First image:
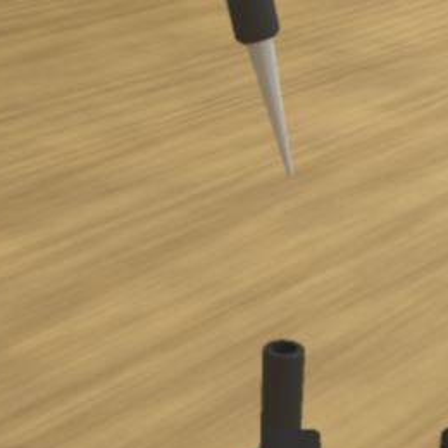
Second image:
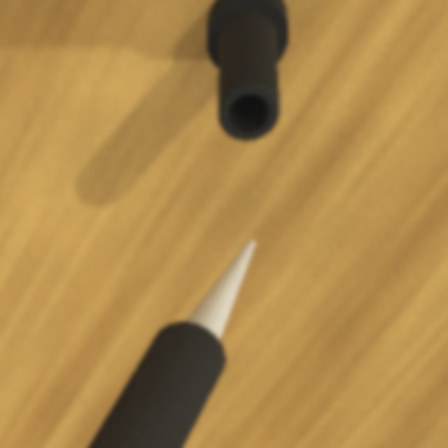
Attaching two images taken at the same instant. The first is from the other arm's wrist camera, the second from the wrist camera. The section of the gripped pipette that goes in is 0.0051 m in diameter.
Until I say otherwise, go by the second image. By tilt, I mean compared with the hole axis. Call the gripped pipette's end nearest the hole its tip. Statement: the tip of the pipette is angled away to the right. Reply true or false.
true
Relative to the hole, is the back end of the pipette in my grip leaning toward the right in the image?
No
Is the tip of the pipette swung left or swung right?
It's swung right.
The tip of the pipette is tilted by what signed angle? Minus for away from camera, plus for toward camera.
-4°
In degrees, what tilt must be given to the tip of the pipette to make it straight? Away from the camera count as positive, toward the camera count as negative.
-4°
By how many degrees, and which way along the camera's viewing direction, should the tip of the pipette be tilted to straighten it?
4° toward the camera
